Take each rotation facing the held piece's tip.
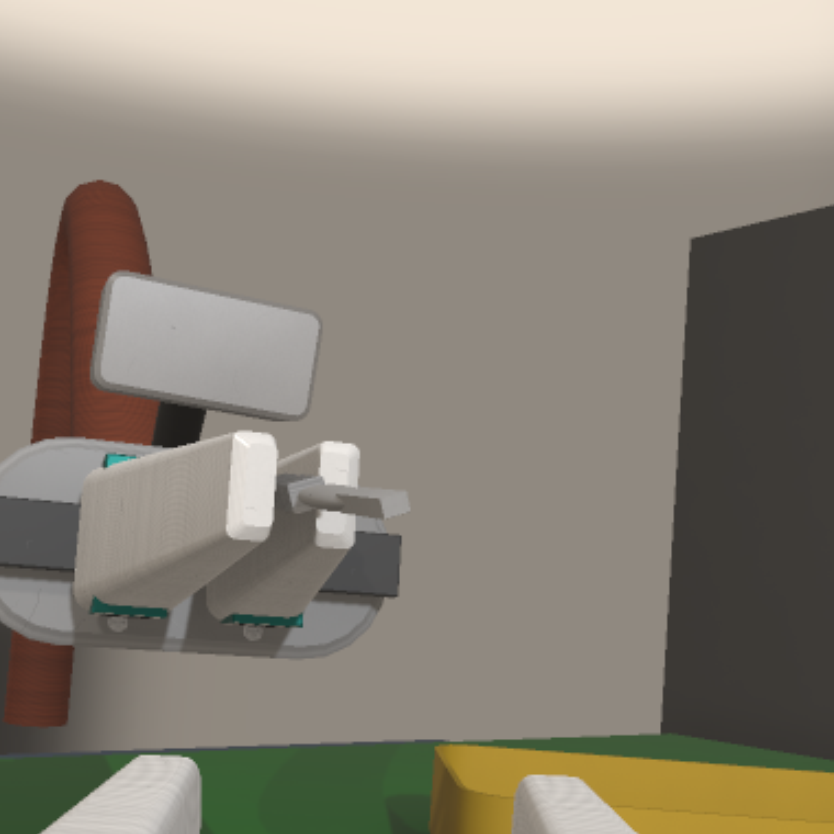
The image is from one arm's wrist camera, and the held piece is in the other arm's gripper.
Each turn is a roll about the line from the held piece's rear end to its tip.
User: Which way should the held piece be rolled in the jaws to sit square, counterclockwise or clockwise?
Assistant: clockwise
